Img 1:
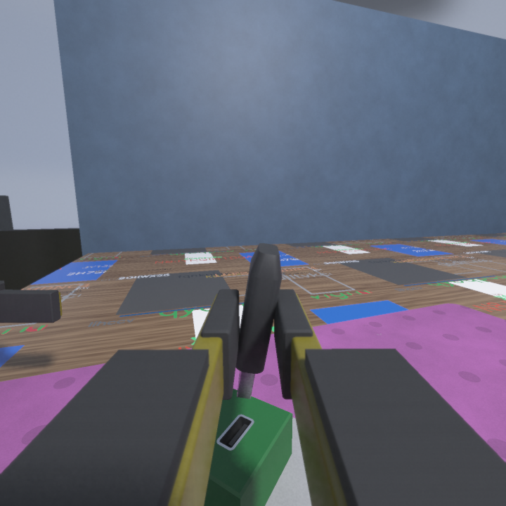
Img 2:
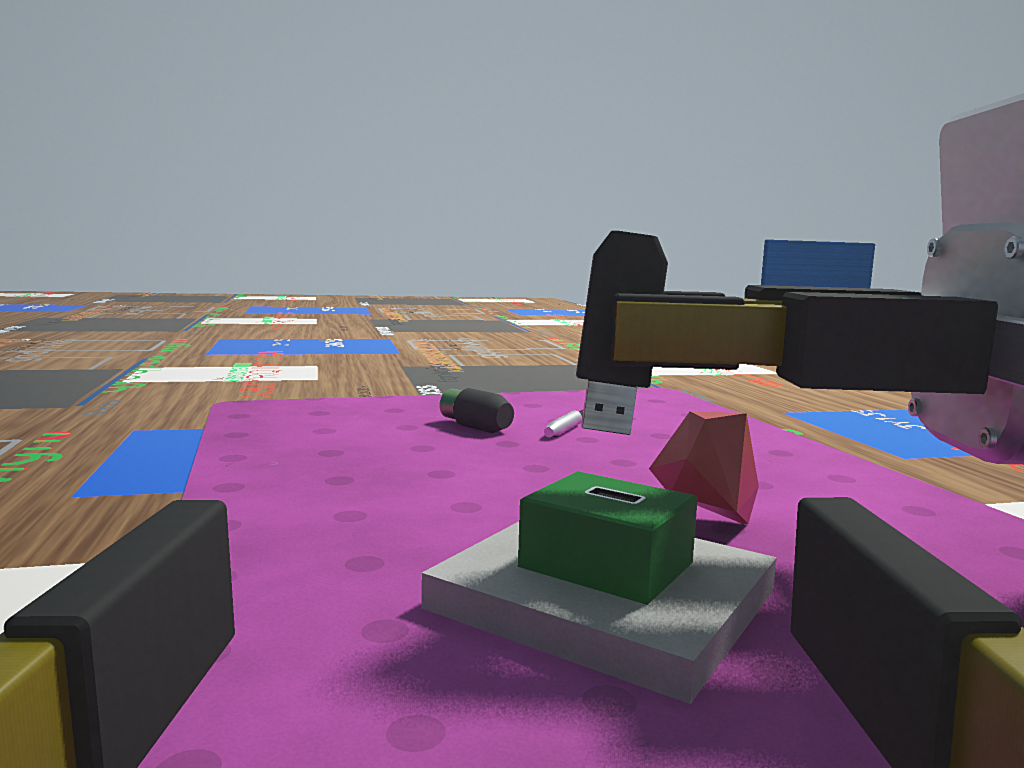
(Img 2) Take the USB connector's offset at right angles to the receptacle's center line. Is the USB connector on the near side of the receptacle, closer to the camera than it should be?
No
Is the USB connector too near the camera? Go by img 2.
No
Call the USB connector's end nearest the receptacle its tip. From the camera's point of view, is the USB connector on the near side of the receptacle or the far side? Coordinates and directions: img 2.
The far side.
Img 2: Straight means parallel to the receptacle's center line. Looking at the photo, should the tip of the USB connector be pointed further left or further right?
It should be pointed further right.
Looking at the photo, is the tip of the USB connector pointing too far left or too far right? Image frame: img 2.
It's pointing too far left.
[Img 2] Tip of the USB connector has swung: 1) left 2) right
1
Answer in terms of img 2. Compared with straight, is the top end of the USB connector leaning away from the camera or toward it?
Away
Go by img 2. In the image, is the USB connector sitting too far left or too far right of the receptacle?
Left
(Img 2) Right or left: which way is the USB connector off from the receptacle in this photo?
It's off to the left.
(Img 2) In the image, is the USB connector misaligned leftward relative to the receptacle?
Yes
